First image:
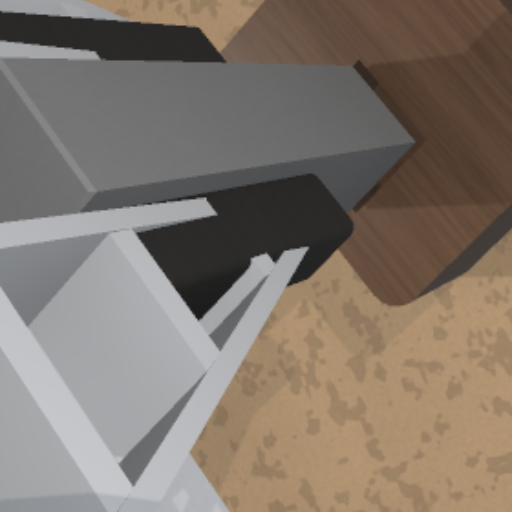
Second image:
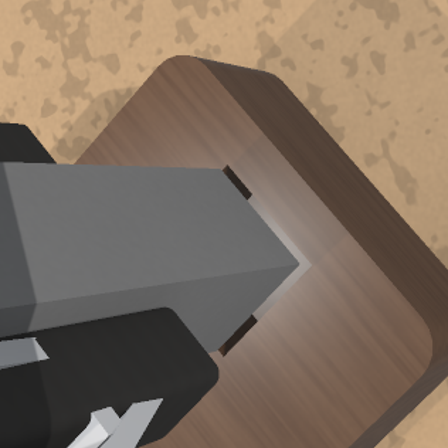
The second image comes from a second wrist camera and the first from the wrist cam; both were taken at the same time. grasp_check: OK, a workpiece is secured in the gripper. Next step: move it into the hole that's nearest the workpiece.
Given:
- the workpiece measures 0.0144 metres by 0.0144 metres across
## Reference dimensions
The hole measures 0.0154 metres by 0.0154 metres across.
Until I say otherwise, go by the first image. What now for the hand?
It's lined up and straight, so guide it straight in.
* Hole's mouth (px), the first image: (357, 136)
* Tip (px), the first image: (351, 138)
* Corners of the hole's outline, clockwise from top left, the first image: (359, 59), (426, 139), (355, 213), (291, 133)
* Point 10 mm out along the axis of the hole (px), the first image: (313, 141)
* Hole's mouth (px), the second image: (225, 260)
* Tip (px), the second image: (220, 259)
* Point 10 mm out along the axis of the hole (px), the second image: (170, 267)
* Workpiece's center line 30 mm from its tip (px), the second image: (11, 285)
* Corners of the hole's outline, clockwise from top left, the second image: (227, 164), (312, 265), (223, 357), (143, 256)
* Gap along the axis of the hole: 1.2 mm
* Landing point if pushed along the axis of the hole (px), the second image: (226, 258)
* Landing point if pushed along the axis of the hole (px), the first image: (356, 137)
